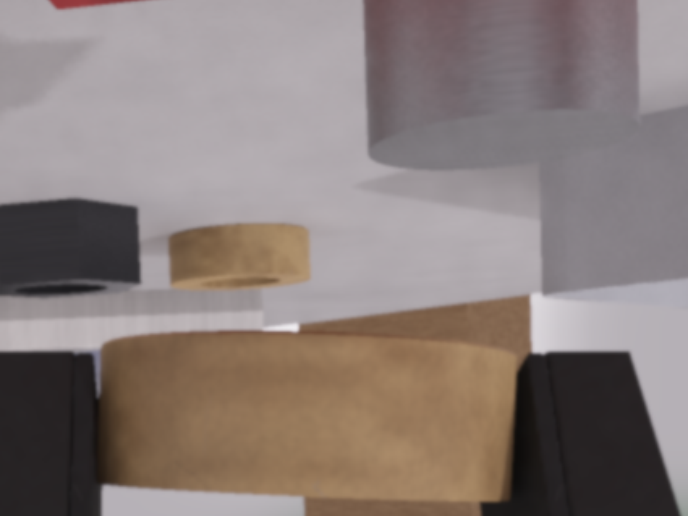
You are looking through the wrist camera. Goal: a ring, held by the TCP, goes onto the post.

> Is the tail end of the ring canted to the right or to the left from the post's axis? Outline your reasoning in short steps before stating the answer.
Leading end at (304, 352)
10 mm back along its center line: (299, 463)
If it were straight, that would be at (308, 463)
The difference has a component of 7.9 px to the left
At about 11.11 px/mm, that's 7.9 / 11.11 = 0.7 mm
Its tail end leans asin(0.7 / 10) = 4° that way, so its leading end points to the right
Answer: Left
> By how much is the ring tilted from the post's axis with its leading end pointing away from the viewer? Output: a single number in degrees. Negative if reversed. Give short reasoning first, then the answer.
If it were straight, the ring would be seen about 87° from end-on
It's seen about 85° from end-on
Its tail end leans 87 - 85 = 2° toward the viewer, so its leading end points away from the viewer
Answer: 2
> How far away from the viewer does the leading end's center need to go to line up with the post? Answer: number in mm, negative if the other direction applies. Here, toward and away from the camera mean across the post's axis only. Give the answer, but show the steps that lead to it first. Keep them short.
Leading end at (304, 352), post at (499, 143)
Gap along the axis ≈ 14.9 mm
Pushed straight on, it lands at (298, 184)
Its miss has a component of 24.0 px away from the viewer
Scale that way ≈ 2.36 px/mm
Offset = 24.0 / 2.36 = 10.2 mm
Answer: -10.2
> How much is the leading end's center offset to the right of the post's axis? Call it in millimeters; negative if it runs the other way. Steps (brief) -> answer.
Leading end at (304, 352), post at (499, 143)
Gap along the axis ≈ 14.9 mm
Pushed straight on, it lands at (298, 184)
Its miss has a component of 201.5 px to the left
Scale that way ≈ 12.24 px/mm
Offset = 201.5 / 12.24 = 16.5 mm
Answer: -16.5
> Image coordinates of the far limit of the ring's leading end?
(317, 368)
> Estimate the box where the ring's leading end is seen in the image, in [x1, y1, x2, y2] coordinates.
[102, 329, 516, 368]
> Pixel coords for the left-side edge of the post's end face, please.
(368, 154)
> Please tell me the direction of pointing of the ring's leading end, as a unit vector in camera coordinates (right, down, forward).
[0.04, -1.00, -0.03]
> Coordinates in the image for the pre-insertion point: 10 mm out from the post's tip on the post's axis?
(502, 272)
